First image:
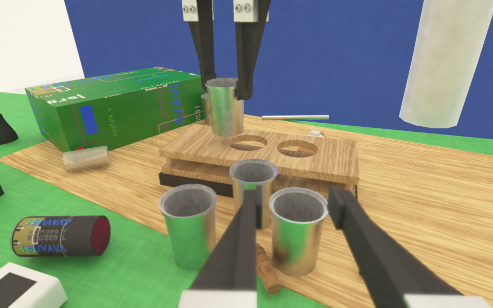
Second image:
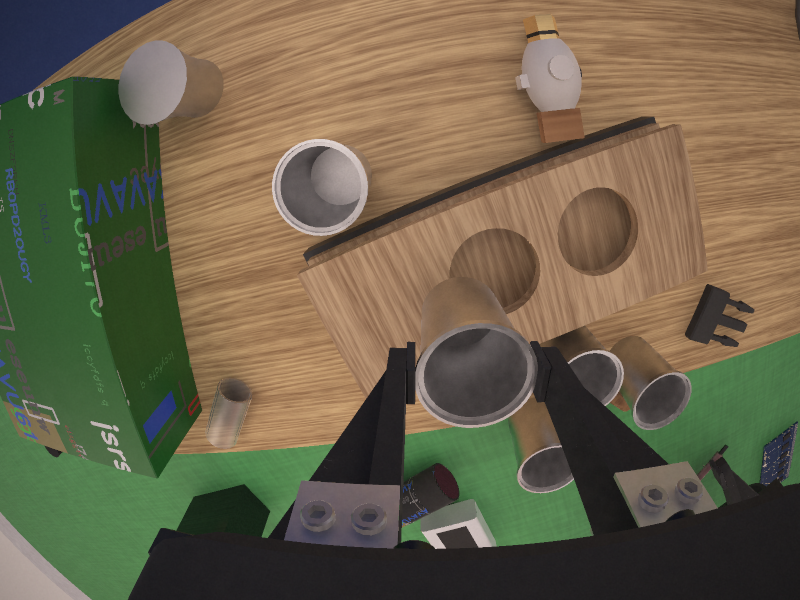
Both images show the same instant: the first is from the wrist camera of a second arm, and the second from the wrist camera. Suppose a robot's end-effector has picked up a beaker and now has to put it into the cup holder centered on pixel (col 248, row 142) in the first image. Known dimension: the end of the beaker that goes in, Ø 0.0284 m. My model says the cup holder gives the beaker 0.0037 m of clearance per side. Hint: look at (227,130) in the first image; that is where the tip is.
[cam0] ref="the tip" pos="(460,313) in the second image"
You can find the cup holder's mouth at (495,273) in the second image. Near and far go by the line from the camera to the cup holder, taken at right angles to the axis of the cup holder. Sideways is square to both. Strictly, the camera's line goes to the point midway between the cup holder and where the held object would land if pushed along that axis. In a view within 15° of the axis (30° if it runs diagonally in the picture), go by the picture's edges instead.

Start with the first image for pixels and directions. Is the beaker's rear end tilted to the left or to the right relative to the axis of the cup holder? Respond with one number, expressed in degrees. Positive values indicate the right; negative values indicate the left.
0

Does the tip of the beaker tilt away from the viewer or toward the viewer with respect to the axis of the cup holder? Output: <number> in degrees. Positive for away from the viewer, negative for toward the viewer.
0

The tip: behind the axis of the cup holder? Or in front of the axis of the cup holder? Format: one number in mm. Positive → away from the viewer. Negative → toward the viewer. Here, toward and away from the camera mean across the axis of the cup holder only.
1.5

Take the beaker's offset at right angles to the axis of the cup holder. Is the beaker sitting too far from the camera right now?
Yes

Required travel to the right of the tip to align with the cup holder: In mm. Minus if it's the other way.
18.3

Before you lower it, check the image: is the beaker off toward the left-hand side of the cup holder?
Yes
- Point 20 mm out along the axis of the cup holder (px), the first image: (247,121)
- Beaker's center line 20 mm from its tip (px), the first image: (226,109)
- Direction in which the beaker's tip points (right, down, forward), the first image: [0.01, 0.89, 0.46]
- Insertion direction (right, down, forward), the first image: [0.02, 0.89, 0.46]
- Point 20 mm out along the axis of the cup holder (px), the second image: (506,293)
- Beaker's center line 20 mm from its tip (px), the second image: (467,339)
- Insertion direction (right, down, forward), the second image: [0.03, -0.38, 0.92]
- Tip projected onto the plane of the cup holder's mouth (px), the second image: (457,301)
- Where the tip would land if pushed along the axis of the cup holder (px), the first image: (228,142)

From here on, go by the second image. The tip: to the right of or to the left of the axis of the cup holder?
Left
